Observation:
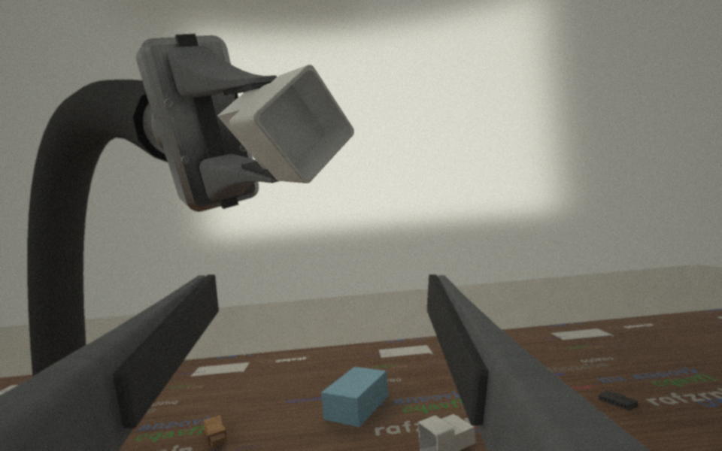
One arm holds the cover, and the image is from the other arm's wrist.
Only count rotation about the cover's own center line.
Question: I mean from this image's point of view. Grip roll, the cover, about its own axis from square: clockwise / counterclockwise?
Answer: counterclockwise
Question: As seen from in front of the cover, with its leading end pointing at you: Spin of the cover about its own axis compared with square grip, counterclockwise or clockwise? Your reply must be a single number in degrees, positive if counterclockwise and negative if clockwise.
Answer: 28.7
